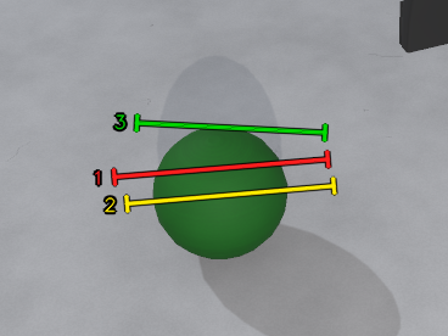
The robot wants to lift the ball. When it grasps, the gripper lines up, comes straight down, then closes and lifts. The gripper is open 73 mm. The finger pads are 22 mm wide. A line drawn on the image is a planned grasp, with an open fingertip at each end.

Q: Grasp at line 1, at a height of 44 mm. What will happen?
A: It slips out of the fingers as they lift.
